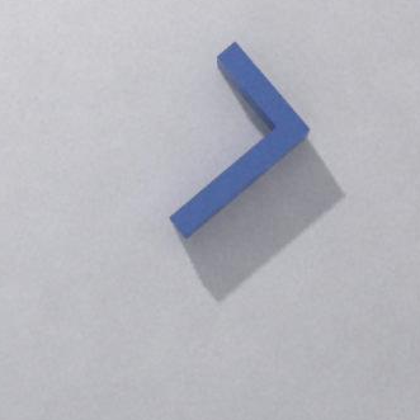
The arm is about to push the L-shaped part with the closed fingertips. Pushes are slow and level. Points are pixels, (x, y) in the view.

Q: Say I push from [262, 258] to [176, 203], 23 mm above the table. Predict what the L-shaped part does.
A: It slides, and turns clockwise by about 20° (seen from above).
